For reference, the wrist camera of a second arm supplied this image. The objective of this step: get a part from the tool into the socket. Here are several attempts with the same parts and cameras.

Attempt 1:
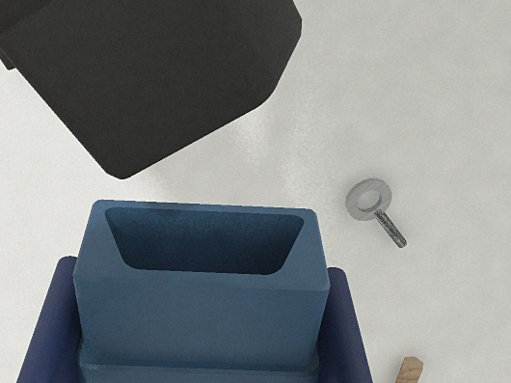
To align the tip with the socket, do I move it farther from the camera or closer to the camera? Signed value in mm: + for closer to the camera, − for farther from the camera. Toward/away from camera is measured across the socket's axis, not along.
-2.8

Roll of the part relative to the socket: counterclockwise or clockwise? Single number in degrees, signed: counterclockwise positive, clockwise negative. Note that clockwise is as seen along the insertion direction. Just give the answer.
-1.5

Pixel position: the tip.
[193, 115]

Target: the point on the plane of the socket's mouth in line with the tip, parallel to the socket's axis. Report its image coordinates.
[190, 253]

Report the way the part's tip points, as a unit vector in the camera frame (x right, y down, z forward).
[0.52, 0.62, 0.58]

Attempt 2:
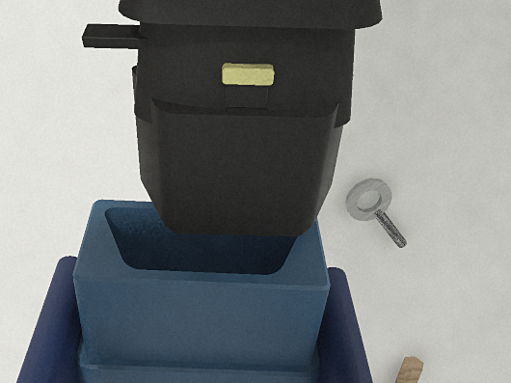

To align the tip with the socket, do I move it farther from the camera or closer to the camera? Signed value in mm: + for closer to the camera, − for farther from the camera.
+5.7

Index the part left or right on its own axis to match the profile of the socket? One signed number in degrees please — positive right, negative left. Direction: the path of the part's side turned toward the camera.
-0.4

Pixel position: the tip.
[236, 207]

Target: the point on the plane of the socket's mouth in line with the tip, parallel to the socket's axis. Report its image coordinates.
[236, 215]

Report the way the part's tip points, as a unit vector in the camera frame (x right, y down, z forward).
[-0.03, 0.71, 0.70]

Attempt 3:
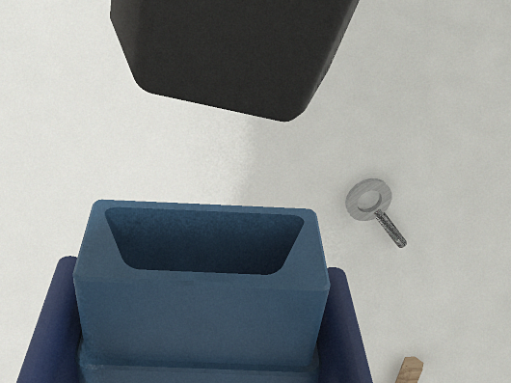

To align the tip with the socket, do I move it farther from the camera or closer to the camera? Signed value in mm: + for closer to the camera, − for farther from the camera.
+6.8

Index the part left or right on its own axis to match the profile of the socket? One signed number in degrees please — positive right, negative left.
0.0

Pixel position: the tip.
[219, 75]

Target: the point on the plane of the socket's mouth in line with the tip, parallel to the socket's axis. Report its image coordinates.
[212, 209]

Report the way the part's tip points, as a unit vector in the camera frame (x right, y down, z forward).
[-0.23, 0.55, 0.80]
